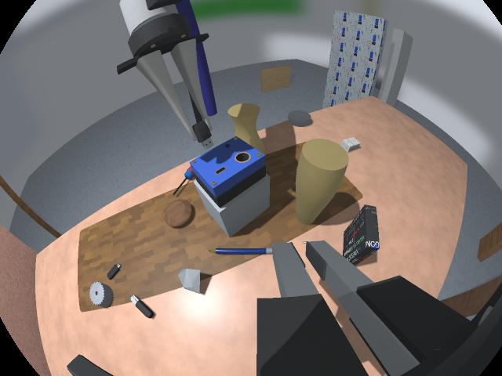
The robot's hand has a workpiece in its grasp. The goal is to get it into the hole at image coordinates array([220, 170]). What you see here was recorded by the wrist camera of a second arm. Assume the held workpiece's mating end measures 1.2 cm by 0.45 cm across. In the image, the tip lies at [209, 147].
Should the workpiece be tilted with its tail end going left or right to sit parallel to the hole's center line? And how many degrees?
Right, 11°
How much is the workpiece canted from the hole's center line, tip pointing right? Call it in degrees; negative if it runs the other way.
11
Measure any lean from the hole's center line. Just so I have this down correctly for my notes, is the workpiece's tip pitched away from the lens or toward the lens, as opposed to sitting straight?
Toward
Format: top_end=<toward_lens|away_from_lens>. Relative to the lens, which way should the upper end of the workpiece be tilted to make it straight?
top_end=toward_lens
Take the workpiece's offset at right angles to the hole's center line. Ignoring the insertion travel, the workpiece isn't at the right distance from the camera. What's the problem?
It's too far from the camera.
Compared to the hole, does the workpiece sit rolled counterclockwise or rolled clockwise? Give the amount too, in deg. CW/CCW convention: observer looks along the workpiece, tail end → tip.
Can't tell exactly from this view: somewhere between 4° clockwise and 32° counterclockwise. A closer look or another angle would help.
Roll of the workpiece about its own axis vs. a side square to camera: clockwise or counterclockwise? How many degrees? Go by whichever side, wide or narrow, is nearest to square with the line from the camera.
Unclear from this view: probably between 3° counterclockwise and 39° counterclockwise. A closer look or another angle would help.
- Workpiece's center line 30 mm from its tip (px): [198, 125]
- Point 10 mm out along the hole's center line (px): [219, 164]
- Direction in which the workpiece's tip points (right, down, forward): [0.31, 0.75, 0.58]
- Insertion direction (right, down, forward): [0.03, 0.64, 0.77]
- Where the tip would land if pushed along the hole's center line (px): [213, 163]
